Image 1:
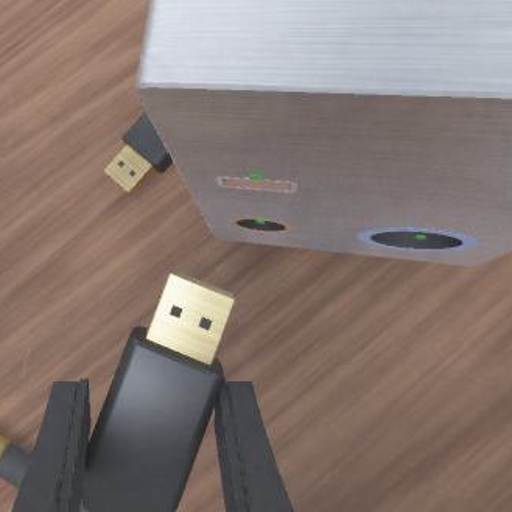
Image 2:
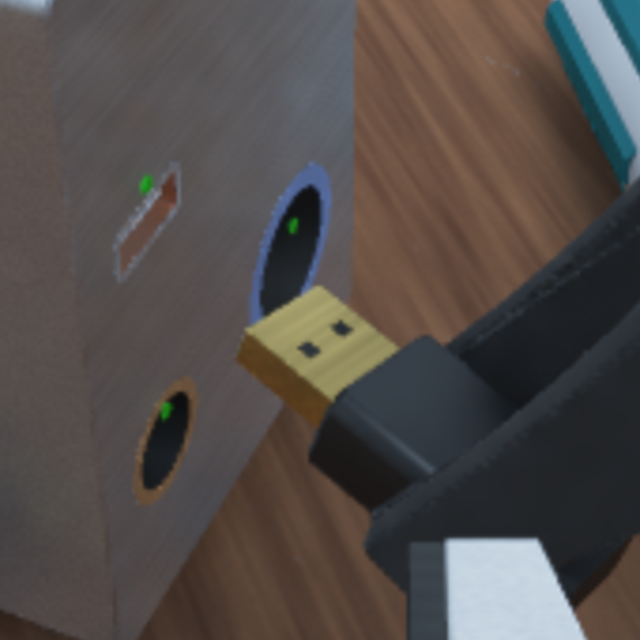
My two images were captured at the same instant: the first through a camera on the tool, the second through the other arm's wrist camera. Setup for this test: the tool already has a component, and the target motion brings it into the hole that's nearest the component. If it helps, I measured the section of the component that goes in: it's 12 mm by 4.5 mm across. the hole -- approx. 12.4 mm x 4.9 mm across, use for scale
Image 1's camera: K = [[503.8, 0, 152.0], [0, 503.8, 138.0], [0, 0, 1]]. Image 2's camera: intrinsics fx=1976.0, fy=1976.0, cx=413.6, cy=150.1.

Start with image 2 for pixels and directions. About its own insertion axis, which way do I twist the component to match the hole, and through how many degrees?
Counterclockwise, through 13 degrees.

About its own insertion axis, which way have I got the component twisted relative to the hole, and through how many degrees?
Clockwise, through 13 degrees.

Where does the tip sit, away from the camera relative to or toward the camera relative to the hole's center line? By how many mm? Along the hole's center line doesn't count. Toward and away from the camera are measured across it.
toward, 5.5 mm

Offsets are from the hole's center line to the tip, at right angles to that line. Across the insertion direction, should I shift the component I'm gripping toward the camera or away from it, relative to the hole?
I should shift it away from the camera.

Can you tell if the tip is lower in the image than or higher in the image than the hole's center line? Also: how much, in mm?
lower, 5.7 mm

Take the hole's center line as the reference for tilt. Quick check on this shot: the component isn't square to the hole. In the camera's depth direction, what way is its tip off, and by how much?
Away from the camera, 2°

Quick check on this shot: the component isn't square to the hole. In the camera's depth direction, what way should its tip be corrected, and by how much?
Toward the camera, 2°
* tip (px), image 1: x=202, y=283
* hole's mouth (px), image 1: x=256, y=184
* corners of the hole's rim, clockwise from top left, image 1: x=221, y=178, x=291, y=183, x=290, y=191, x=223, y=185
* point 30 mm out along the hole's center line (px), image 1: x=242, y=360
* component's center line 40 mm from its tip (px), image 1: x=119, y=507
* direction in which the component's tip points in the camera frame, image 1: [0.36, -0.93, 0.07]
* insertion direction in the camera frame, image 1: [0.15, -0.93, 0.35]
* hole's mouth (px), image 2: x=148, y=221
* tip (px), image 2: x=276, y=320
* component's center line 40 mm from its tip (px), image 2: x=591, y=576
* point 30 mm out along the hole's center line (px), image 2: x=411, y=303
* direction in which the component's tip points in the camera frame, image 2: [-0.76, -0.57, 0.32]
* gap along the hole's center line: 18.7 mm
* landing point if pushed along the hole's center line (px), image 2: x=111, y=268
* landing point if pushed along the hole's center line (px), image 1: x=213, y=181

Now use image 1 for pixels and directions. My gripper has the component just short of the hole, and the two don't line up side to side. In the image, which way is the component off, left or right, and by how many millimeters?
Left, 7.9 mm

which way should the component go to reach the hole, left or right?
right

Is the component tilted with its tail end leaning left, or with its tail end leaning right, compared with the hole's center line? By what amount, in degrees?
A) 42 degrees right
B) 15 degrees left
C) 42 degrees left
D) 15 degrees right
B

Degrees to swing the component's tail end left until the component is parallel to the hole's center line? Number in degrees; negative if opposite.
-15
